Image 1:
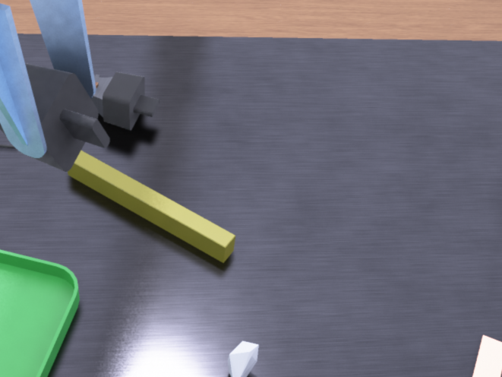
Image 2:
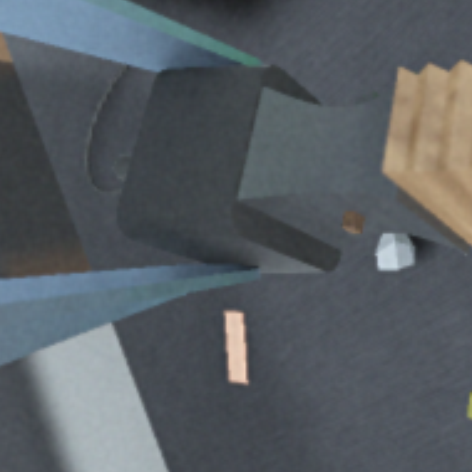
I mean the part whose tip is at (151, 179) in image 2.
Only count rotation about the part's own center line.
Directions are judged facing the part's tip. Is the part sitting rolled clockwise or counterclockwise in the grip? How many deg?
17 deg counterclockwise
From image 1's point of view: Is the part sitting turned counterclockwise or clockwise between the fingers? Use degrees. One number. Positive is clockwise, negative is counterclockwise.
-17
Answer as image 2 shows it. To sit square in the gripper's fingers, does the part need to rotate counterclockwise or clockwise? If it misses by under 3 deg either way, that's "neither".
Counterclockwise
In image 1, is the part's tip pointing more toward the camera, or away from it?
Toward
